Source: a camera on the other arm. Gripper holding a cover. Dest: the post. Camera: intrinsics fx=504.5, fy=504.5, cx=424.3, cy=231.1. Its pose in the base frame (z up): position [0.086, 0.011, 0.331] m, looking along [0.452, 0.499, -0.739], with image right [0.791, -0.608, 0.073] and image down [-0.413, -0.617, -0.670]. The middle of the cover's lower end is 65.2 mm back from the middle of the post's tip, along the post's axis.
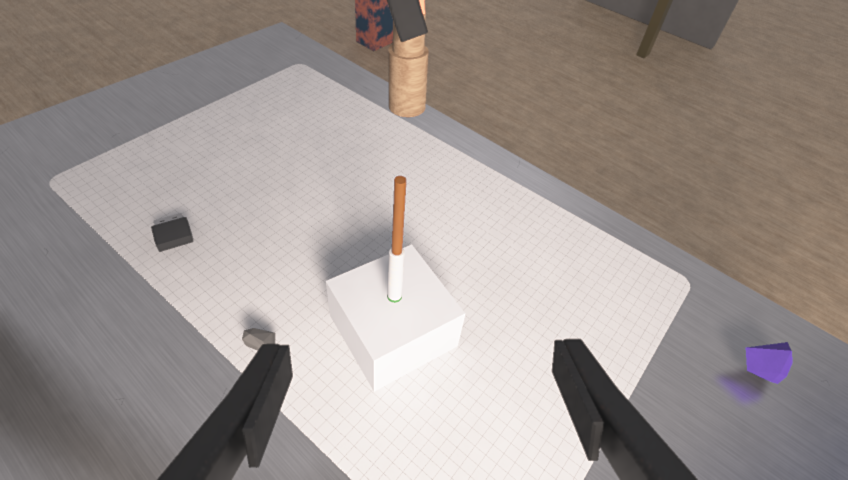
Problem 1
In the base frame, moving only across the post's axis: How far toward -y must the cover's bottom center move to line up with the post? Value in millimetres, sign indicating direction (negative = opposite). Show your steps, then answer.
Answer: Move to the right ≈ -1.3 mm, along [0.79, -0.61, 0.00]
Move away from the viewer ≈ 30.3 mm, along [0.61, 0.79, 0.00]
y: -1.3 × -0.61 + 30.3 × 0.79 = 24.7 mm
Answer: -24.7

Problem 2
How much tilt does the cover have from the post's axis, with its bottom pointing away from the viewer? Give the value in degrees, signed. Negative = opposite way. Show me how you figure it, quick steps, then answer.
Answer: If it were straight, the cover would be seen about 56° from end-on
It's seen about 59° from end-on
Its upper end leans 59 - 56 = 3° away from the viewer, so its bottom points toward the viewer
Answer: -3

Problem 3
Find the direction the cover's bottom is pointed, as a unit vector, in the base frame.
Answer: [-0.01, -0.05, -1.00]

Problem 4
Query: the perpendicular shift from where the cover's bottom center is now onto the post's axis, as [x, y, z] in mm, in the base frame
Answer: [17.5, 24.7, 0.0]

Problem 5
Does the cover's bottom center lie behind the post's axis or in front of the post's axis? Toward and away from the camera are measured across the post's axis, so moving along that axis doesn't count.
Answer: In front

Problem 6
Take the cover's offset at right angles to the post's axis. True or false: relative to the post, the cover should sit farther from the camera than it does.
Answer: True

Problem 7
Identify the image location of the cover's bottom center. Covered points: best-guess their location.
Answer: (407, 107)

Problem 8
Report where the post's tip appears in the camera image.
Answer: (400, 179)

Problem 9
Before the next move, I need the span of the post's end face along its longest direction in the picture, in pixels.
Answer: 12

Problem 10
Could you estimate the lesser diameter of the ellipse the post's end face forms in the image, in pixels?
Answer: 8

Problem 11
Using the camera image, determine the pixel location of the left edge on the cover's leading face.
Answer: (388, 106)

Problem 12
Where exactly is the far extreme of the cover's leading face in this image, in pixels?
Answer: (407, 98)

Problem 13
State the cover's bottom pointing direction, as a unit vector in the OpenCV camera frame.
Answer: [-0.05, 0.71, 0.71]

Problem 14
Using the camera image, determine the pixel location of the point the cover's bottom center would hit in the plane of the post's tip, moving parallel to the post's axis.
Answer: (400, 221)

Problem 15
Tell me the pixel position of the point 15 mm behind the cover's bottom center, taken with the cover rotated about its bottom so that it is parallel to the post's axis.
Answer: (408, 73)
